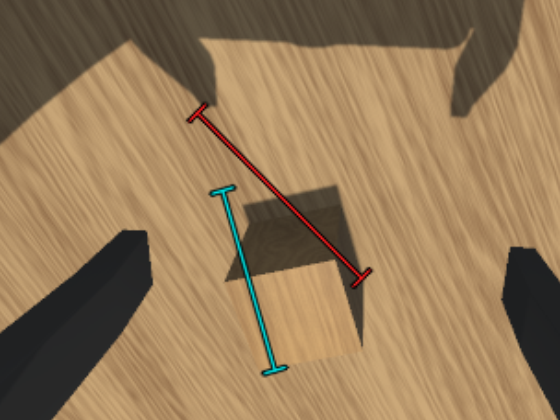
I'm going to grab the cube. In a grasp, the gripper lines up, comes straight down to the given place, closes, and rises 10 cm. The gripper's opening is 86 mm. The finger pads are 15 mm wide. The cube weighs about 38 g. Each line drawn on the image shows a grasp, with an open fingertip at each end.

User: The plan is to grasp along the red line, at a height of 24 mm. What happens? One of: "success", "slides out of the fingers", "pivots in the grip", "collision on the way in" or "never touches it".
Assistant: collision on the way in
